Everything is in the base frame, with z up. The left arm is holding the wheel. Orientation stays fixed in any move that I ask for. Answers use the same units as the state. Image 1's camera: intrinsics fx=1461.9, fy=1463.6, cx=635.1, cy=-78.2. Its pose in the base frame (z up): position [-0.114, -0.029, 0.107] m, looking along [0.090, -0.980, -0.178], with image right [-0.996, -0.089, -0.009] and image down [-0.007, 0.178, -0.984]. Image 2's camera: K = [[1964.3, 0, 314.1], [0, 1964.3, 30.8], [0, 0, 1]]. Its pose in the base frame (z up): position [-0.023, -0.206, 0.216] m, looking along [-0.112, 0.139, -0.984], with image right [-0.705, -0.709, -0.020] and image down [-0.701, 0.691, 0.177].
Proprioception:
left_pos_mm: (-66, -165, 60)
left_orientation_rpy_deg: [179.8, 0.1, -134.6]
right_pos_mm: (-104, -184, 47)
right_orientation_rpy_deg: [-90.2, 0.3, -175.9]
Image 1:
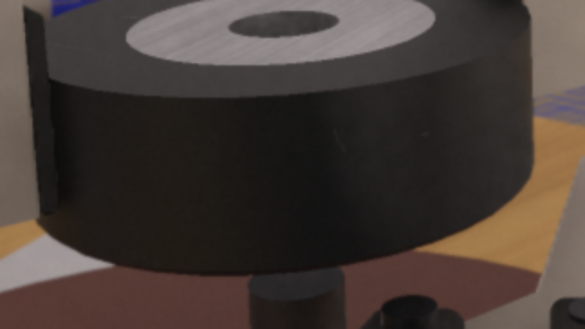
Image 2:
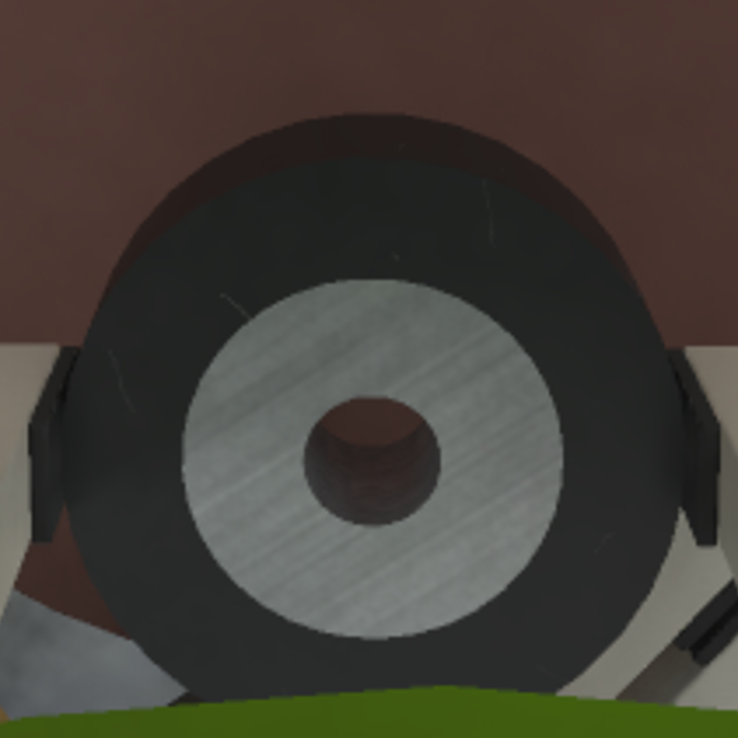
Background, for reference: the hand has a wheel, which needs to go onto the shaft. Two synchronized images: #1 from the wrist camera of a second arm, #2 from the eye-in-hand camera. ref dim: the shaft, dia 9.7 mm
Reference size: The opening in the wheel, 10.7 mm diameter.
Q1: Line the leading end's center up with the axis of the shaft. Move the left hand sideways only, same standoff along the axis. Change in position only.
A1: (0, 0, 0)
